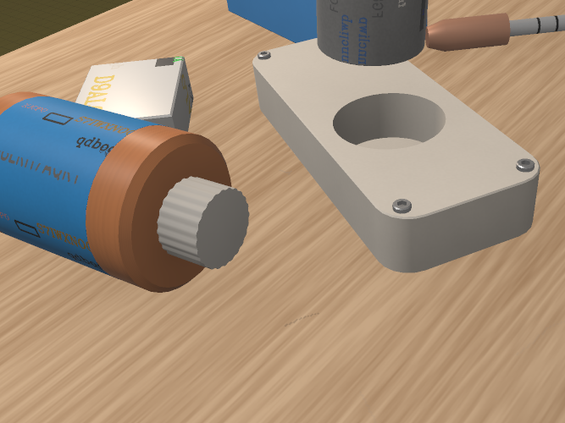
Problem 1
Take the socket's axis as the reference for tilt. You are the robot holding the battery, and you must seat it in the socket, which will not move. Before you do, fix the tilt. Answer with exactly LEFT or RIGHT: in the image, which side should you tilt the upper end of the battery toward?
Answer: LEFT
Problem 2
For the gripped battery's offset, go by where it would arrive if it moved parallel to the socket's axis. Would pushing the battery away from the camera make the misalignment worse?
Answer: Yes
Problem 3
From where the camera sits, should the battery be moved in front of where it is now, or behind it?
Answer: in front
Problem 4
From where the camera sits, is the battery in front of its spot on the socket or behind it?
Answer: behind
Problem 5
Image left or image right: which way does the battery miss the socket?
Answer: Image left
